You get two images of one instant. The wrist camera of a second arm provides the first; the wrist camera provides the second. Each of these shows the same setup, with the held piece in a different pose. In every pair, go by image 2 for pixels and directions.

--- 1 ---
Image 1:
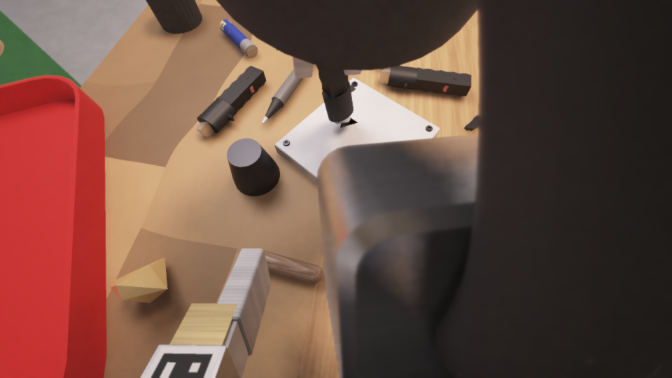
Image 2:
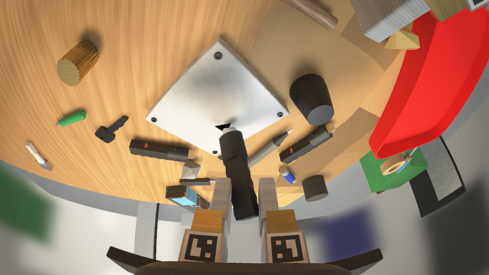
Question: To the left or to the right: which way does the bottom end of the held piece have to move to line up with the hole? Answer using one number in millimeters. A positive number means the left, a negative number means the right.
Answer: 3.5

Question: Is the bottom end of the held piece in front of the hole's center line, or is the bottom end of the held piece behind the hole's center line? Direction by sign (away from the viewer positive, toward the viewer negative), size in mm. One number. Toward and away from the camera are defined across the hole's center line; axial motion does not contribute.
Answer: -2.5

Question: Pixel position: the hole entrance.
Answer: [223, 127]

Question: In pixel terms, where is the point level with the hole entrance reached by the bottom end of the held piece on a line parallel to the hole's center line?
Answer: [228, 125]

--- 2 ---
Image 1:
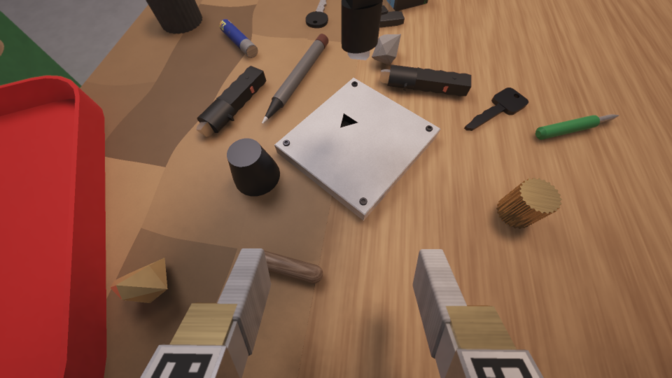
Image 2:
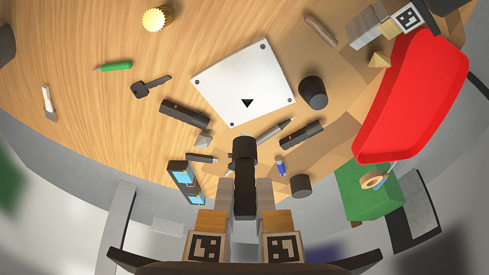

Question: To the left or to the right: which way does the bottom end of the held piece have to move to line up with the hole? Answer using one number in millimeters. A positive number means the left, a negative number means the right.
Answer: -2.6

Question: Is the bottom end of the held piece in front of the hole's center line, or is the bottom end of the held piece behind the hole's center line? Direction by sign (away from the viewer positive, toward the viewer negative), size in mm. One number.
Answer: -5.5

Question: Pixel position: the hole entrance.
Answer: [247, 102]

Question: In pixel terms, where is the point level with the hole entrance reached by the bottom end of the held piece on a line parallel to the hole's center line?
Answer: [244, 97]

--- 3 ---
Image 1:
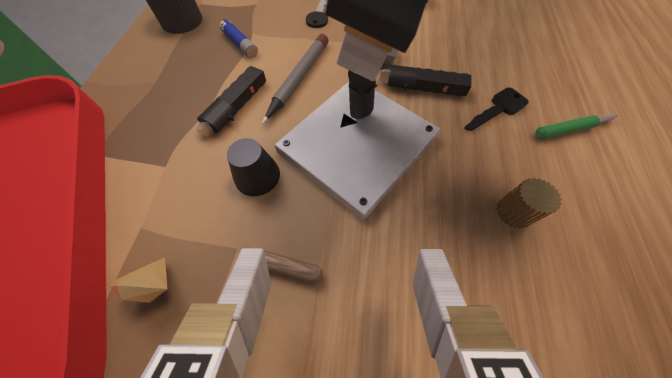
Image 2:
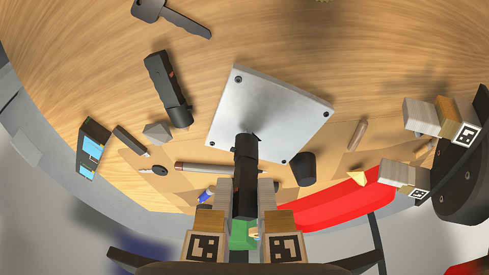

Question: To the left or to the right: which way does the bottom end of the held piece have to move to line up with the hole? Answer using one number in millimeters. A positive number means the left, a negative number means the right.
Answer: -4.7

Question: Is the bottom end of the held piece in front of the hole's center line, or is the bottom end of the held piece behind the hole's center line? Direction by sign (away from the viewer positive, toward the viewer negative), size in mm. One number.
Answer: -8.3

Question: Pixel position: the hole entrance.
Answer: [253, 138]

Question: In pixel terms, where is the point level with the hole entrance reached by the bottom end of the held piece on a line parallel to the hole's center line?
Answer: [247, 131]

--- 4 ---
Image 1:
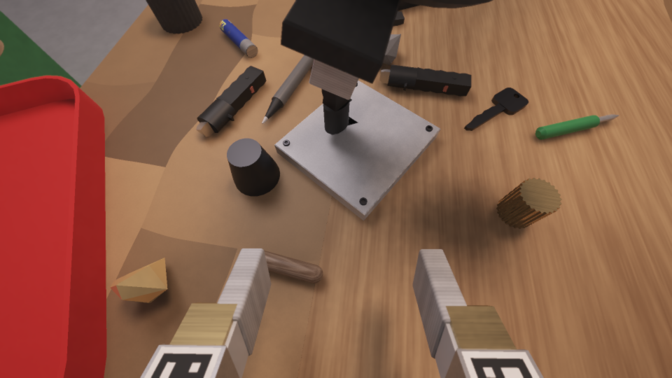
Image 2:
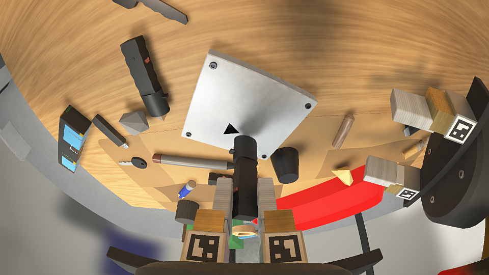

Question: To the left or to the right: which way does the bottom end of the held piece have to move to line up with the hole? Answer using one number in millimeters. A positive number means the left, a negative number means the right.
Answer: 11.0

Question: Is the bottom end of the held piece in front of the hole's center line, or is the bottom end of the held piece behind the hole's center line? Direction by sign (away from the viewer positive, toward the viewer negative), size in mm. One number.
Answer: 3.7

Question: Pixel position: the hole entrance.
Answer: [230, 130]

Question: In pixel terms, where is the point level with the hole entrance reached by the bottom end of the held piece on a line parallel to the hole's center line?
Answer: [245, 133]

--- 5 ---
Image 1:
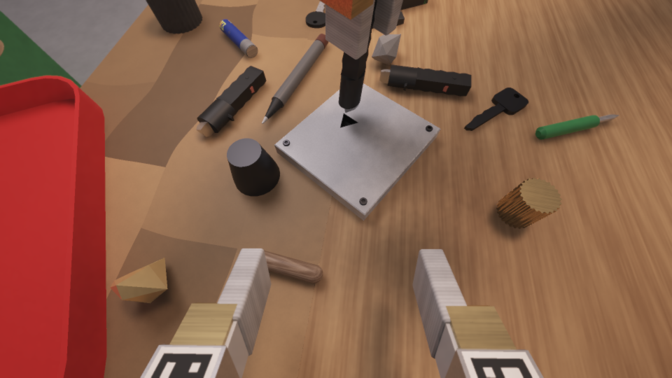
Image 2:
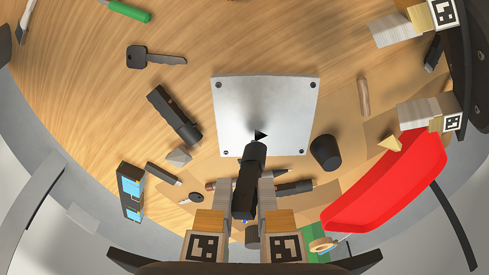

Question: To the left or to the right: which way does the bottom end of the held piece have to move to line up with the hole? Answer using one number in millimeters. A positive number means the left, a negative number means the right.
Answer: -2.3

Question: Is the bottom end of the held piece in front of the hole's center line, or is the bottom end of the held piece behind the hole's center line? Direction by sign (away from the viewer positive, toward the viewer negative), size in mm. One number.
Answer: 1.1

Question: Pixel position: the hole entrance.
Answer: [259, 135]

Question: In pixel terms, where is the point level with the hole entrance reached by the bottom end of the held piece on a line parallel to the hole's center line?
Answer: [256, 137]

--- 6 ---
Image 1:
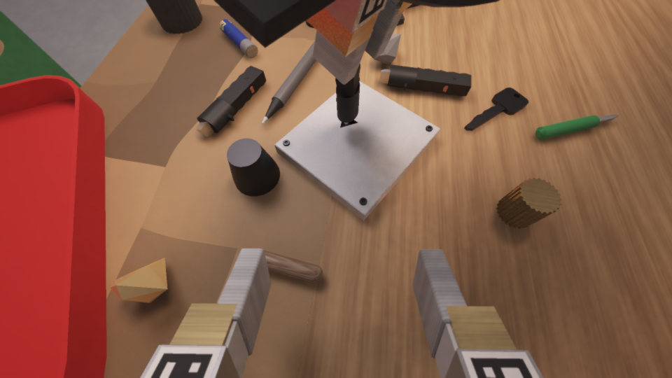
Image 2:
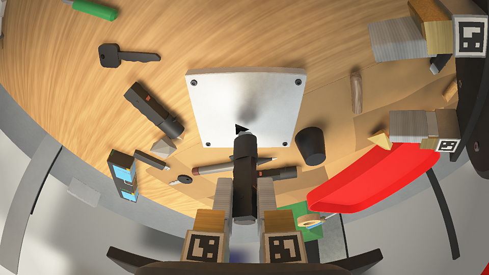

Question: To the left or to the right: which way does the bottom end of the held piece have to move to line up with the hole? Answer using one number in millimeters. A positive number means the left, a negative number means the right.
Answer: 3.8

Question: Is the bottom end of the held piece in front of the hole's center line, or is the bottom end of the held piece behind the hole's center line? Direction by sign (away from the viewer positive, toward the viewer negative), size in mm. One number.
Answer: -3.6

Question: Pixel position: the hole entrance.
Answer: [240, 129]

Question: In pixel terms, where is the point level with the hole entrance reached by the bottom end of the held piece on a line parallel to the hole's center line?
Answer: [245, 126]
